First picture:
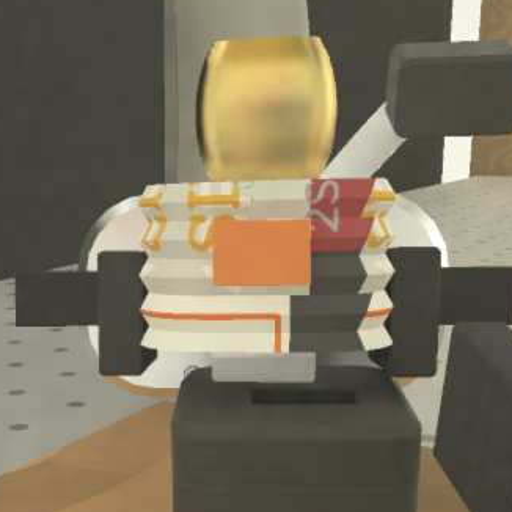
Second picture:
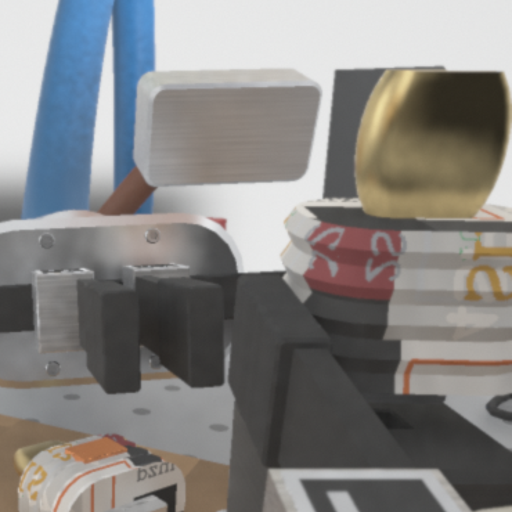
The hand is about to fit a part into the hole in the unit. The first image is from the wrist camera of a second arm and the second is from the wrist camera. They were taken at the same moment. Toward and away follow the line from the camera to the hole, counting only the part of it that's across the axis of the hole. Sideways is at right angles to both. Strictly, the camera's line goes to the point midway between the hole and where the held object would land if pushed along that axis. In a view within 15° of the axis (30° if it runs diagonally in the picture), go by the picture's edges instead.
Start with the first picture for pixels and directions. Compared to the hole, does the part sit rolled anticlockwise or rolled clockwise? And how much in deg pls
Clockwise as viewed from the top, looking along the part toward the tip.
Clockwise, 3°
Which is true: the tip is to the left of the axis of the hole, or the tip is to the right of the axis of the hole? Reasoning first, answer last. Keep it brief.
Tip at (263, 378), hole at (303, 396)
Gap along the axis ≈ 4.0 mm
Pushed straight in, it lands at (263, 399)
Its miss has a component of 39.2 px to the left
Scale that way ≈ 5.69 px/mm
Offset = 39.2 / 5.69 = 6.9 mm
Final answer: Left
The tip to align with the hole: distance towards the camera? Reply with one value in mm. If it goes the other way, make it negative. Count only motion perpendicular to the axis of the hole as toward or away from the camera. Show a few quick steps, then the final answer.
The first picture: tip at (263, 378), hole at (303, 396)
The second picture: tip at (386, 393), hole at (350, 418)
Let g be the gap along the axis, d the offset away from the first picture's camera, and s the offset to the right in the first picture
s ≈ -6.9 mm
In the first picture it looks 3.1 mm out along the axis: 0.96 g + 0.29 d + 0.01 s = 3.1
In the second picture it looks 5.4 mm out along the axis: 0.94 g - 0.33 d - 0.12 s = 5.4
Solving: g = 4.0 mm, d = -2.4 mm
Final answer: -2.4
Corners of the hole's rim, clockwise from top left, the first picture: (251, 389), (351, 389), (357, 403), (252, 403)
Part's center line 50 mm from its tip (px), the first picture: (265, 80)
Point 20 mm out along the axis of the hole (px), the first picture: (305, 285)
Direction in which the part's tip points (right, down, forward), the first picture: [0.02, 0.98, 0.19]
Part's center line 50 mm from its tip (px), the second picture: (437, 111)
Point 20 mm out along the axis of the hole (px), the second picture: (362, 311)
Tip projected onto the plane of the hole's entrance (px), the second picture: (383, 413)
